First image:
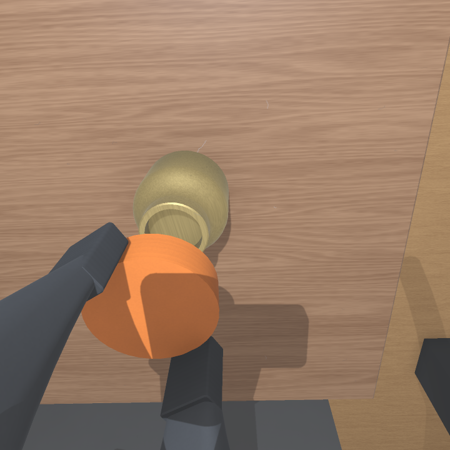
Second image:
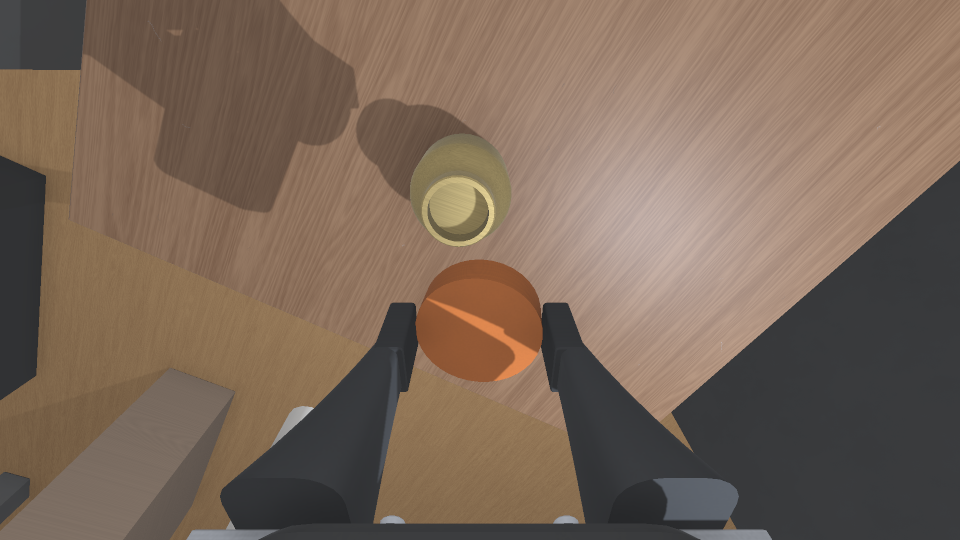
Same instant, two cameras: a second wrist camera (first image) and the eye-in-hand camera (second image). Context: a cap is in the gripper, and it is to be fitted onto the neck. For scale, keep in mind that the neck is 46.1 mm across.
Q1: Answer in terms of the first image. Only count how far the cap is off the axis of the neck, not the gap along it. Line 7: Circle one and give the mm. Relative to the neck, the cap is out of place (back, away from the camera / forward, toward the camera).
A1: Forward, toward the camera, 22.0 mm
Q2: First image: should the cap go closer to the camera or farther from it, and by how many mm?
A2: farther from the camera, 22.0 mm
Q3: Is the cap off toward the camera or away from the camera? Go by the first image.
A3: toward the camera
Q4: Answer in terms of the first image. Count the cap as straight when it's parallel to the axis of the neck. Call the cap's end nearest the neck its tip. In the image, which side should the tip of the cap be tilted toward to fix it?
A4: Right
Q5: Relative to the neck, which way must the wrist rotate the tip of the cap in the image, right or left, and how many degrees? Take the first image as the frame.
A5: Right, 4 degrees
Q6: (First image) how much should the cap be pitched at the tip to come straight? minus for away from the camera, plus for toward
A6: -3°
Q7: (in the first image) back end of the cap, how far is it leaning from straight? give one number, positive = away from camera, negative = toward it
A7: +3°
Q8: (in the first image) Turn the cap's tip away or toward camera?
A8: away
